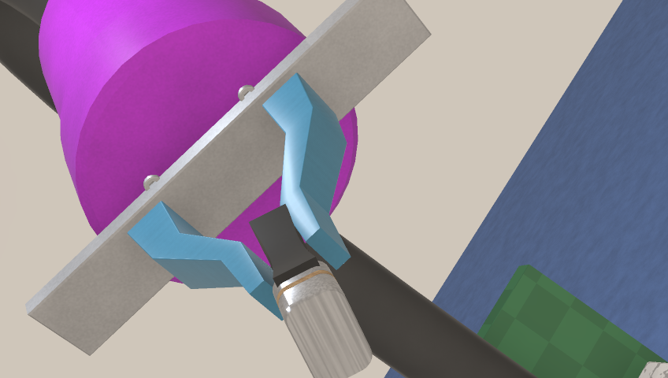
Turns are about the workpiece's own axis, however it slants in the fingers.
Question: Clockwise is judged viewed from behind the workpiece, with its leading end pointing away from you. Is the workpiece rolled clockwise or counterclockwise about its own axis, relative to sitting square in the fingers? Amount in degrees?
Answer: Counterclockwise, 18°
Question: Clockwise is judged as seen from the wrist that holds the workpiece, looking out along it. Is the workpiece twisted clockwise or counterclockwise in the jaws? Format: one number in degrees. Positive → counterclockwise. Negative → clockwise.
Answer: +18
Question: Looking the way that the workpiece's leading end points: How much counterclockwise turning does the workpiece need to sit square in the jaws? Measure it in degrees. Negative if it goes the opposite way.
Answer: -18
